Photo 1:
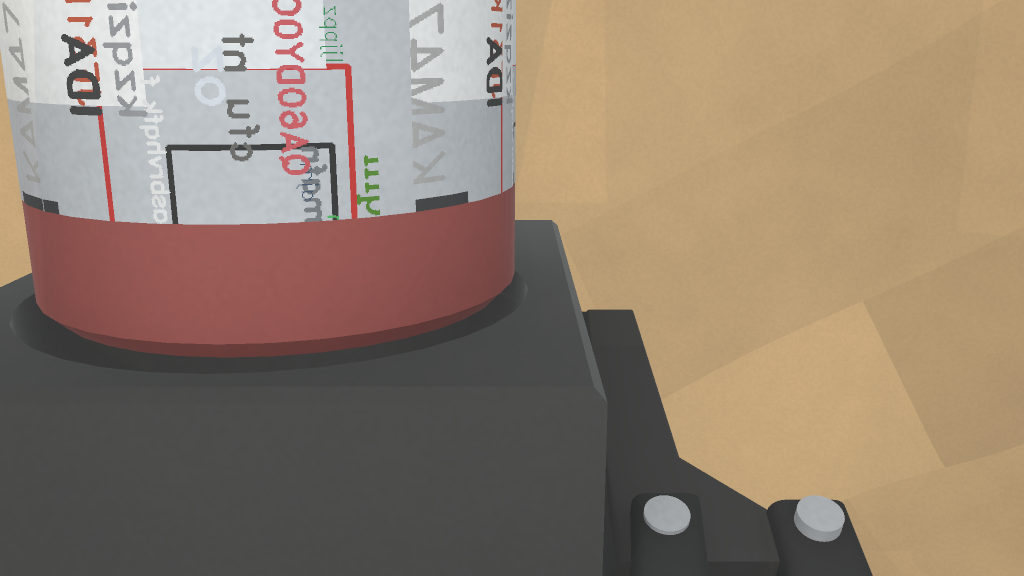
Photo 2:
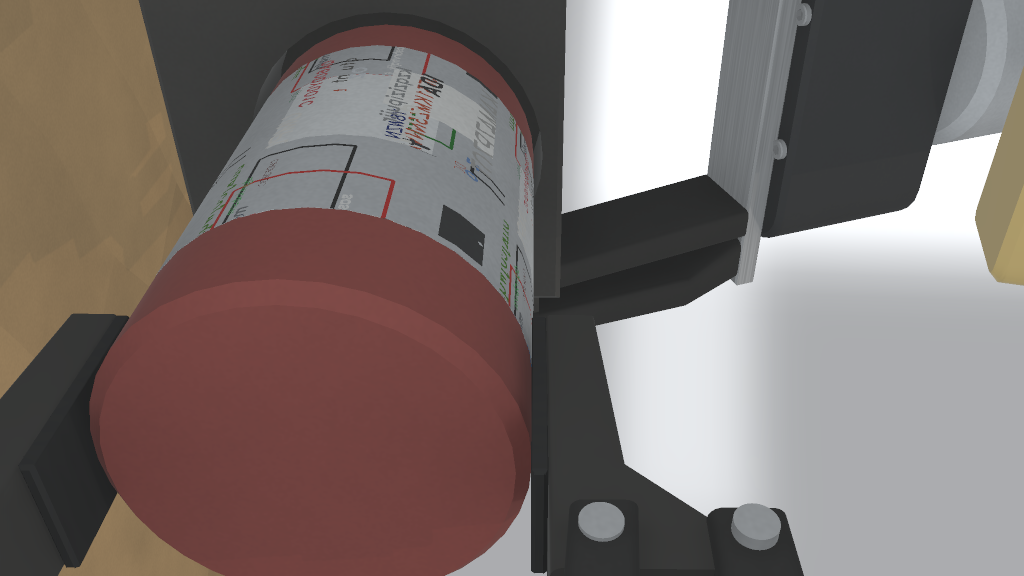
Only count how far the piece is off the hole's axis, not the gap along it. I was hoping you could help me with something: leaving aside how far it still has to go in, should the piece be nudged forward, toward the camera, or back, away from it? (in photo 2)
back
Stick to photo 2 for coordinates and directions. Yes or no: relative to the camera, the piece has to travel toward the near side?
No
